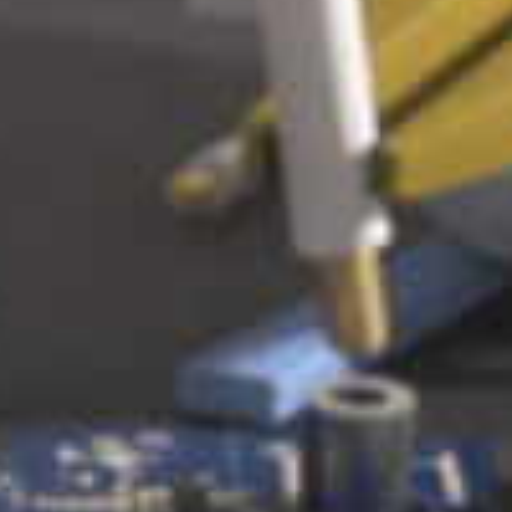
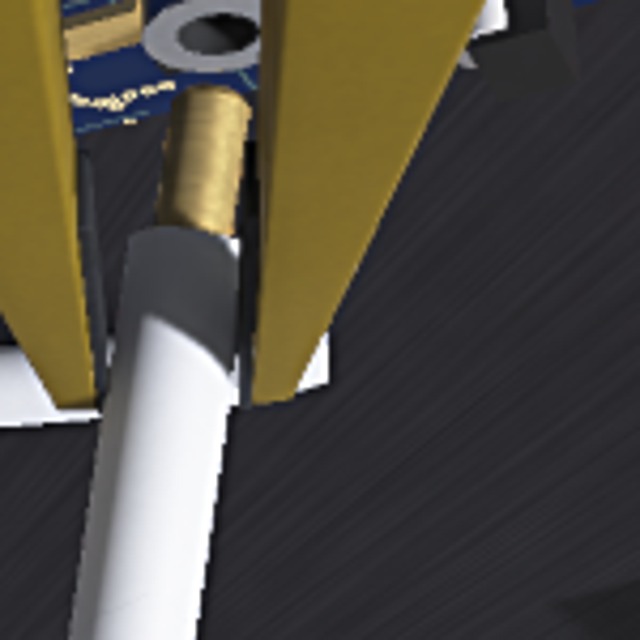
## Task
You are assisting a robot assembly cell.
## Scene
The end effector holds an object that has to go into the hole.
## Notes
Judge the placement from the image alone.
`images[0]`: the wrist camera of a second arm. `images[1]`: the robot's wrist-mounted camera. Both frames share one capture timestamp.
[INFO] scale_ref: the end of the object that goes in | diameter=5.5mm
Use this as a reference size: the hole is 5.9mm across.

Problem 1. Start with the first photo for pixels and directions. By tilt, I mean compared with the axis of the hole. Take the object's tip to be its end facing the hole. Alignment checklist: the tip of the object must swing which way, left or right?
left

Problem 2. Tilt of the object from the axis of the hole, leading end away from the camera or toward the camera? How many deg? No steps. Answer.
away, 3°

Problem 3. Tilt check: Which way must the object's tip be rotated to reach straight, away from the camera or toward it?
The tip must be rotated 3° toward the camera.
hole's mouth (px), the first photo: (358, 396)
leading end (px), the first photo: (356, 350)
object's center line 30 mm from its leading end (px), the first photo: (313, 45)
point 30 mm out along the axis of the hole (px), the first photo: (381, 88)
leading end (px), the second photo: (212, 94)
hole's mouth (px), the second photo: (218, 34)
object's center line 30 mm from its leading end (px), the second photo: (149, 515)
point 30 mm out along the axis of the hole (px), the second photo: (233, 442)
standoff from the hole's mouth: 4.5 mm
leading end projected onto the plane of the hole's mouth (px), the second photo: (210, 34)
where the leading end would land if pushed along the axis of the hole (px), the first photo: (353, 395)
